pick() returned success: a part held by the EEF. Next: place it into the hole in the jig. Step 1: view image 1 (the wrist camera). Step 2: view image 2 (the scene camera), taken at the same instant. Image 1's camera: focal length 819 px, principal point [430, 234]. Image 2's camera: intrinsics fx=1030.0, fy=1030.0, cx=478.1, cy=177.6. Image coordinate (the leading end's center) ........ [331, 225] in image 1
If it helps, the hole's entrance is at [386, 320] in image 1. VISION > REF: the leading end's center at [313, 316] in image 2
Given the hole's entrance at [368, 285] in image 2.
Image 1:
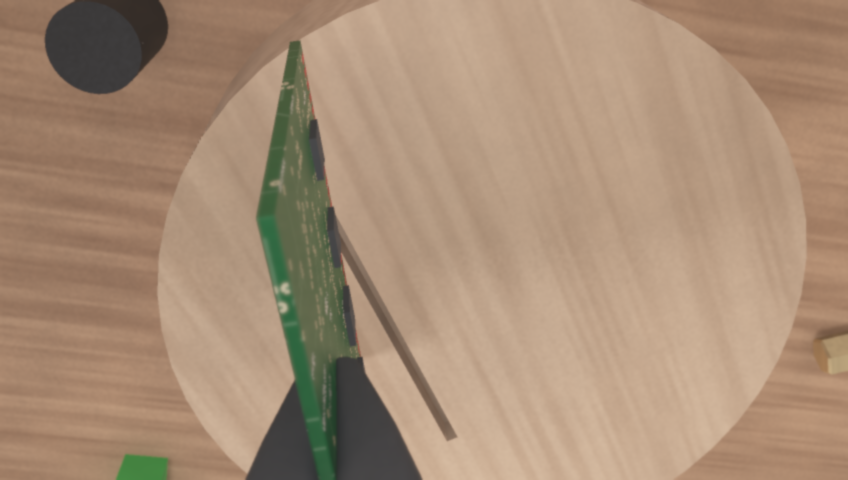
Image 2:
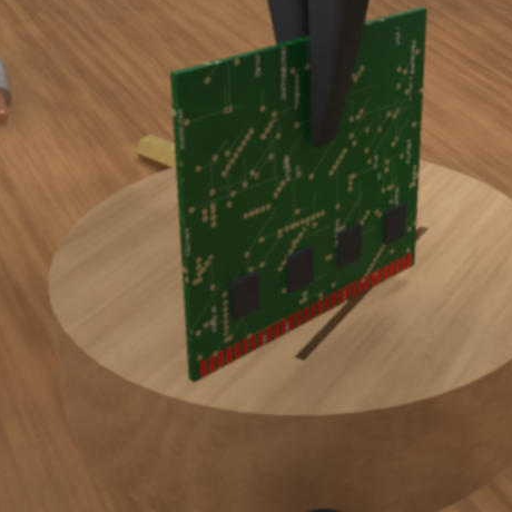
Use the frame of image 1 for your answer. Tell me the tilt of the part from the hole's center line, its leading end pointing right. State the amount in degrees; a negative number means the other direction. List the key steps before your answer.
Leading end at [331, 225]
50 mm back along its center line: [330, 420]
If it were straight, that would be at [318, 416]
The difference has a component of 12.4 px right
At about 8.98 px/mm, that's 12.4 / 8.98 = 1.4 mm
Its rear end leans asin(1.4 / 50) = 2° that way, so its leading end points left
Final answer: -2
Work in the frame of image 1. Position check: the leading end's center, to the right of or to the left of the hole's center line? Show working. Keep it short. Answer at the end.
Leading end at [331, 225], hole at [386, 320]
Gap along the axis ≈ 5.6 mm
Pushed straight in, it lands at [332, 211]
Its miss has a component of 53.6 px left
Scale that way ≈ 5.6 px/mm
Offset = 53.6 / 5.6 = 9.6 mm
Final answer: left
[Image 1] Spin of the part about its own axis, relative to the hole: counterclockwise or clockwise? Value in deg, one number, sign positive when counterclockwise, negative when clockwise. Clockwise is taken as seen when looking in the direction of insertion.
-17
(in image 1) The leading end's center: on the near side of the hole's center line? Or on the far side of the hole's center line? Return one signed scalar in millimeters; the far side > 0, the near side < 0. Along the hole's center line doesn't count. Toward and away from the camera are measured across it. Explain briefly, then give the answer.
Image 1: leading end at [331, 225], hole at [386, 320]
Image 2: leading end at [313, 316], hole at [368, 285]
Let g be the gap along the axis, d the offset away from image 1's camera, and s the offset to the right in image 1
s ≈ -9.6 mm
In image 1 it looks -16.3 mm out along the axis: 0.53 g + 0.85 d + 0.05 s = -16.3
In image 2 it looks -6.8 mm out along the axis: 0.84 g + 0.34 d + 0.42 s = -6.8
Solving: g = 5.7 mm, d = -22.1 mm
Final answer: -22.1
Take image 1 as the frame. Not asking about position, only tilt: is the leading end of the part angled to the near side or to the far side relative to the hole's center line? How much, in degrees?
near side, 1°
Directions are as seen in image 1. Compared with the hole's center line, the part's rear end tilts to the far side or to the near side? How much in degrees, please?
far side, 1°
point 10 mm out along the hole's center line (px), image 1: [388, 350]
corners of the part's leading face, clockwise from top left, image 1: [291, 48], [301, 46], [363, 369], [355, 371]
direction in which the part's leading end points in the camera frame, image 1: [-0.11, -0.45, 0.89]
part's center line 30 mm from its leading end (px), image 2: [313, 188]
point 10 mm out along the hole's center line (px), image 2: [370, 248]
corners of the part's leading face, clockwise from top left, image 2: [193, 377], [406, 264], [411, 267], [198, 381]
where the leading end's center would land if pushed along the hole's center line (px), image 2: [313, 338]
